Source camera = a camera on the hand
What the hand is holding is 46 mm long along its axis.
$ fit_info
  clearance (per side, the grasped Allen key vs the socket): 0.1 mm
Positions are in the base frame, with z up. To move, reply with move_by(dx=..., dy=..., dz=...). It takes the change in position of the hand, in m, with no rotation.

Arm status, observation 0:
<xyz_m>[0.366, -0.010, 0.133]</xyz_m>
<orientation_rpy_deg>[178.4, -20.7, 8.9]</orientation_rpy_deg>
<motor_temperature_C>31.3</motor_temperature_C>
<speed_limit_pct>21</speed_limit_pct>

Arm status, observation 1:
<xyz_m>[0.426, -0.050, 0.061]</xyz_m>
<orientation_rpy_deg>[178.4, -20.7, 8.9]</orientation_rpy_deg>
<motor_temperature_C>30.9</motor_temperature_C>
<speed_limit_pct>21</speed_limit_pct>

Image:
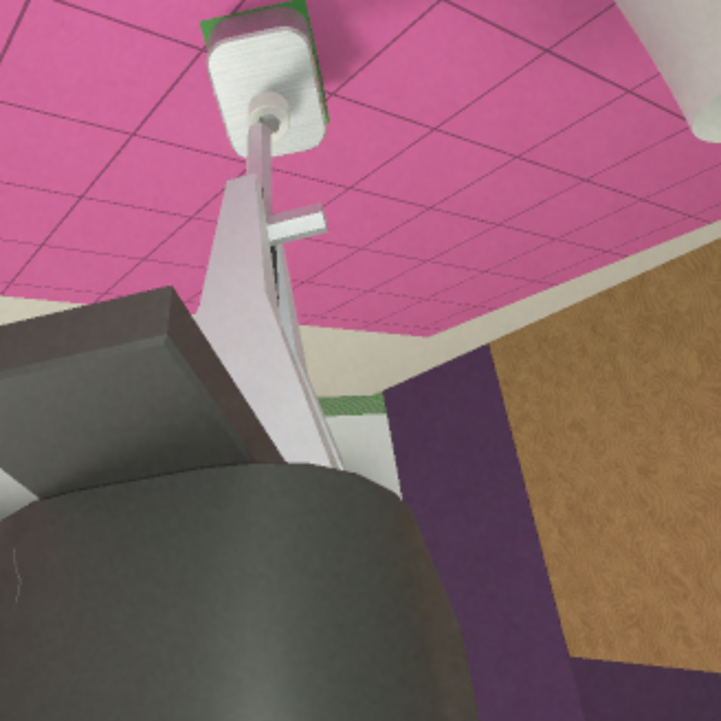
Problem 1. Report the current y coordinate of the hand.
-0.050 m

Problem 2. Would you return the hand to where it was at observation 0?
move_by(dx=-0.060, dy=0.040, dz=0.072)
